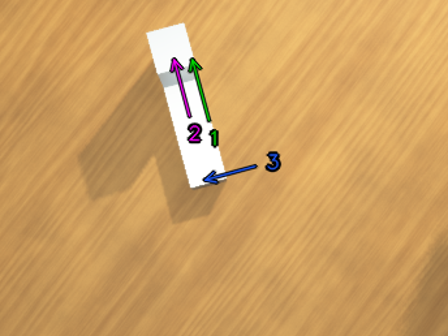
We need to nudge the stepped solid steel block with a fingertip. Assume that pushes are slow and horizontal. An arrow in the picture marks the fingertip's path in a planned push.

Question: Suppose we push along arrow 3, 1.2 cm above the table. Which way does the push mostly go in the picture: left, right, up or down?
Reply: left

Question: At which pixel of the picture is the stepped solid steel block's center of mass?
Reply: (184, 93)

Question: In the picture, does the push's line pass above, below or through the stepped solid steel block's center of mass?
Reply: Below it

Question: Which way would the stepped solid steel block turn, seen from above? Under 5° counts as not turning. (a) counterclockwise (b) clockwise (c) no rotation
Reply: b
